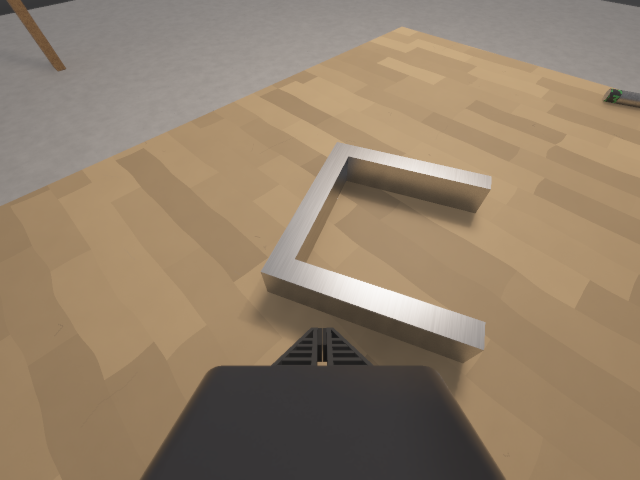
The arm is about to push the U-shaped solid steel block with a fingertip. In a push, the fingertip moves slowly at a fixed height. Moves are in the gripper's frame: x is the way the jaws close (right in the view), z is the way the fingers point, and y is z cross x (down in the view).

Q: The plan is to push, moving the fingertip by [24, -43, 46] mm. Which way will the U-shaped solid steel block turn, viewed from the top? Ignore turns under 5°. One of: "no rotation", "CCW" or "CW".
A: no rotation

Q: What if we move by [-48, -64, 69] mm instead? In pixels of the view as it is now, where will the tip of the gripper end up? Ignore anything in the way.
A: [260, 214]
